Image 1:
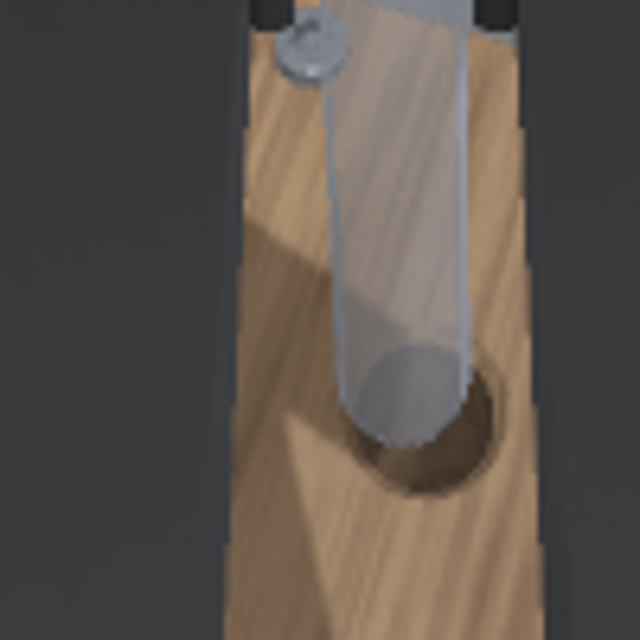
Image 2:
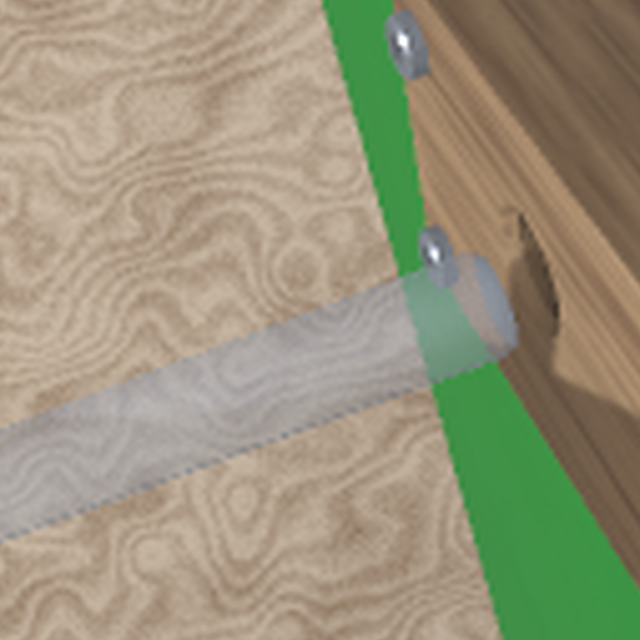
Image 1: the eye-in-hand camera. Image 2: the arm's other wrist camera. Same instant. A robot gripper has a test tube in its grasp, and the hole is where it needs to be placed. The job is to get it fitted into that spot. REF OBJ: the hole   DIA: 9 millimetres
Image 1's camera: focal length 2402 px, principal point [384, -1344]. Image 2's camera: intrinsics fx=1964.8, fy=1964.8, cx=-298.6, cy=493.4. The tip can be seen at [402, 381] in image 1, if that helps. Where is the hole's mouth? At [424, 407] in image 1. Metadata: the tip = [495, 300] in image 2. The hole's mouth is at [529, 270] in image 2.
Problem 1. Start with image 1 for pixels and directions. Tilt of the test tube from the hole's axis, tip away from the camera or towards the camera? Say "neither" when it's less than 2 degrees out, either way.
neither
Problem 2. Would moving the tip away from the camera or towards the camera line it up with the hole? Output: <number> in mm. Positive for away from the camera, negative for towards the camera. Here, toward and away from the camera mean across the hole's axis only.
+0.2
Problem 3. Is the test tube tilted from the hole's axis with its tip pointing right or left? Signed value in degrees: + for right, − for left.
+1
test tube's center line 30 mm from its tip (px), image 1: [394, 70]
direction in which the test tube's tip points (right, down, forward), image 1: [0.02, 0.91, 0.42]
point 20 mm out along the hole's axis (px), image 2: [273, 360]
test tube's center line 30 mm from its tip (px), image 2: [121, 440]
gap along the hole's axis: 2.9 mm
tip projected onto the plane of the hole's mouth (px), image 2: [534, 287]
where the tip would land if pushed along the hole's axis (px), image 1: [402, 409]
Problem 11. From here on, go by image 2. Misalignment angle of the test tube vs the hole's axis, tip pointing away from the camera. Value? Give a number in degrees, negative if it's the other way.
0
